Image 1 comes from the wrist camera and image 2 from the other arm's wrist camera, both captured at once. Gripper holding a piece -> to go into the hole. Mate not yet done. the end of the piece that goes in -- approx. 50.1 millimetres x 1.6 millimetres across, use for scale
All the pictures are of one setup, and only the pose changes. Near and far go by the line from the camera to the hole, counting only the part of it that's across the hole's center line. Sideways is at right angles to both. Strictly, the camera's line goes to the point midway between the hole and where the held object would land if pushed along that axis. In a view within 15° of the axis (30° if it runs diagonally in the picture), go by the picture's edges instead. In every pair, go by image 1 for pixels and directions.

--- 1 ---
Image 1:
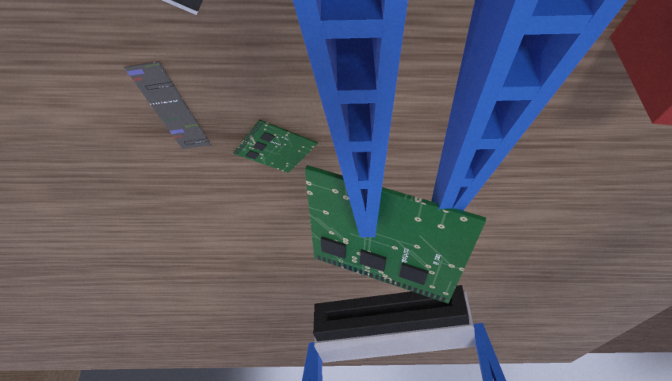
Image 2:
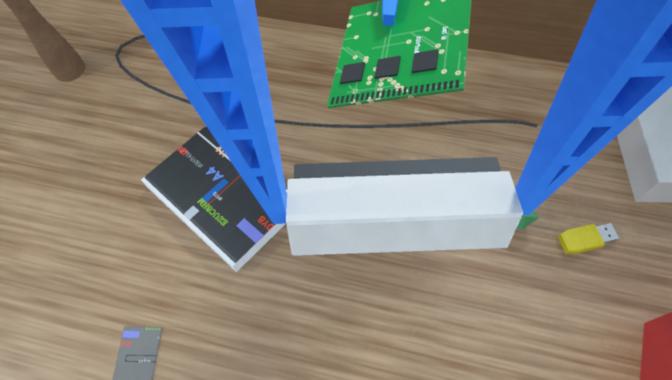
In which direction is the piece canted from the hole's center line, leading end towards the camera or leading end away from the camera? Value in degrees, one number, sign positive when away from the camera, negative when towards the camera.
+12

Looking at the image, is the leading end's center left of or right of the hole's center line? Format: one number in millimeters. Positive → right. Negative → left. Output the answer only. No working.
+0.7

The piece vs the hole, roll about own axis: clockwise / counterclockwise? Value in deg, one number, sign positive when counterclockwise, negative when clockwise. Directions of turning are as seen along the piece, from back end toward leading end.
-22

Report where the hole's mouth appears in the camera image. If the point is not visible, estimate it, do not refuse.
(387, 308)

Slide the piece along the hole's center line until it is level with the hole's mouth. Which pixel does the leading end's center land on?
(392, 321)

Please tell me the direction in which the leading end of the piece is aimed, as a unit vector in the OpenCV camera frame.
[0.01, 0.57, 0.82]

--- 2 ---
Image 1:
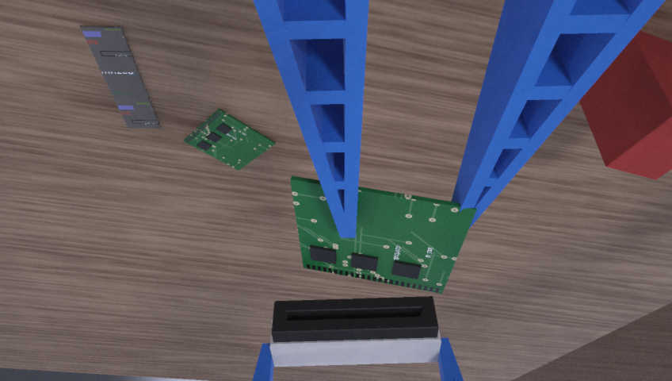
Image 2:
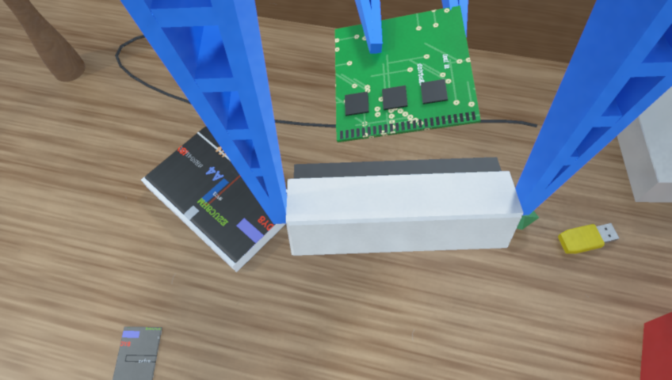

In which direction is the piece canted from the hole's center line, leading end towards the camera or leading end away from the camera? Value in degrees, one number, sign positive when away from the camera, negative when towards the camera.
+12

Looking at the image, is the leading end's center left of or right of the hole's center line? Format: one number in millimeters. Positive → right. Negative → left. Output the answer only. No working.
+6.6

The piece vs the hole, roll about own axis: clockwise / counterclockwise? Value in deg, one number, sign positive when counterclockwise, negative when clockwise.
-13

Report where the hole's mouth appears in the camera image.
(354, 313)

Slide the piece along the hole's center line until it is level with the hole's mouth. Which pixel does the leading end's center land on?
(371, 311)

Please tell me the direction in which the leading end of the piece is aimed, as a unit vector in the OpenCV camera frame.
[0.01, 0.57, 0.82]

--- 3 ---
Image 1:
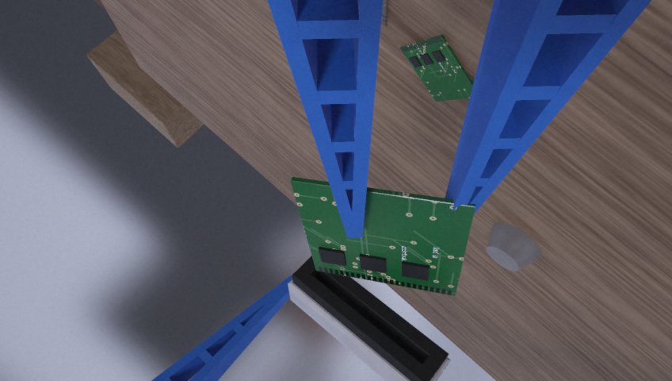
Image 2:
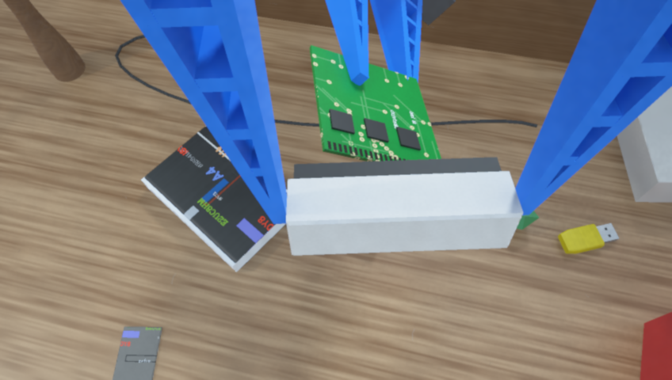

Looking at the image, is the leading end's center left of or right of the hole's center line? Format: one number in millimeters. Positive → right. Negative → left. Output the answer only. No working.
+4.2

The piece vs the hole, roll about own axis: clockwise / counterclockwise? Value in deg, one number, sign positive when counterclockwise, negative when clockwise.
+27

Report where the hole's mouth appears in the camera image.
(366, 312)

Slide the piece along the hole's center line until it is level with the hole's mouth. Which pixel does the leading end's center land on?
(381, 295)

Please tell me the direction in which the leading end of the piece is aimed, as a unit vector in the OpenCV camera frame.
[0.10, 0.59, 0.80]

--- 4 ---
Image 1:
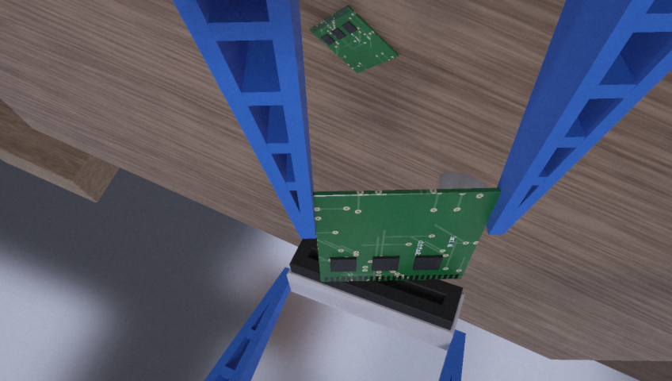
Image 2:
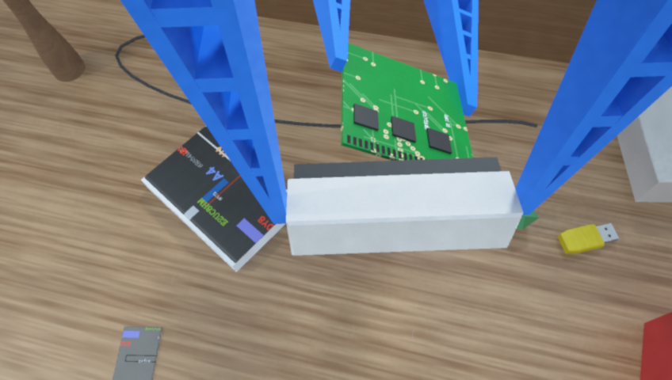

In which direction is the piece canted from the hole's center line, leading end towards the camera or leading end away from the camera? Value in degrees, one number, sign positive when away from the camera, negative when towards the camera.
+1

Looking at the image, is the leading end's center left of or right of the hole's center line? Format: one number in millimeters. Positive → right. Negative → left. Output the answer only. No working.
+6.1

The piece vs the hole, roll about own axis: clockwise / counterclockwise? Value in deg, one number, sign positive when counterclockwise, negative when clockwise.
+24

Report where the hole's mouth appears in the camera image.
(374, 275)

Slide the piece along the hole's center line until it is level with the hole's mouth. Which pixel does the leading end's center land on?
(390, 282)

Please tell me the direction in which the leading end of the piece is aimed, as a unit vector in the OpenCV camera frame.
[0.01, 0.57, 0.82]

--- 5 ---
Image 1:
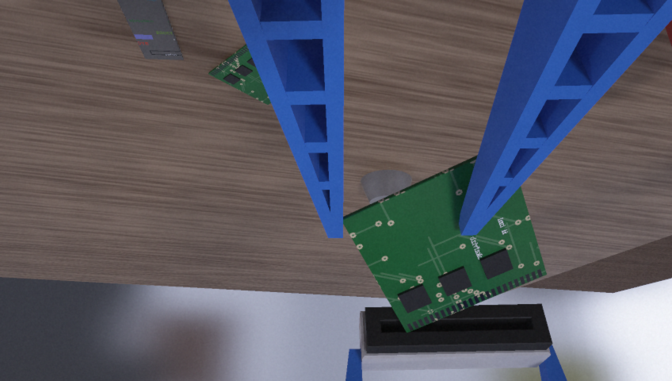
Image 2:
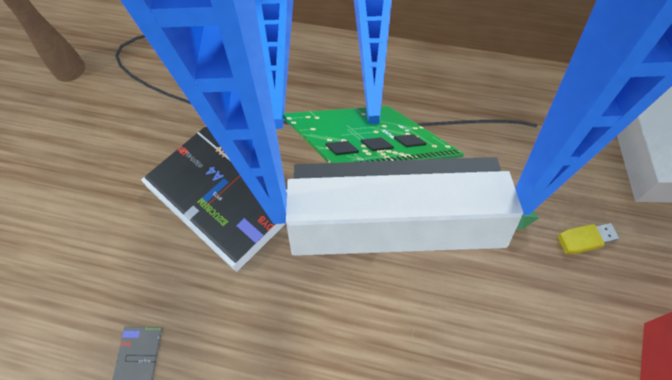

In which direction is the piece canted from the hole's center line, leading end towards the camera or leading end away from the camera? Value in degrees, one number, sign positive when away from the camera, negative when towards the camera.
-1

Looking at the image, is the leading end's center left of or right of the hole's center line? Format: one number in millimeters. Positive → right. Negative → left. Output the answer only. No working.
+1.7

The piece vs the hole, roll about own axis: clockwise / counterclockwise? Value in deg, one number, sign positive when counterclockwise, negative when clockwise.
+11

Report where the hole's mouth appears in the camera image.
(456, 324)

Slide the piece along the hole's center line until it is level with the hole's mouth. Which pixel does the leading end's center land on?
(469, 312)

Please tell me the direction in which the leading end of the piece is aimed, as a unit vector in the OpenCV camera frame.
[0.42, 0.74, 0.52]
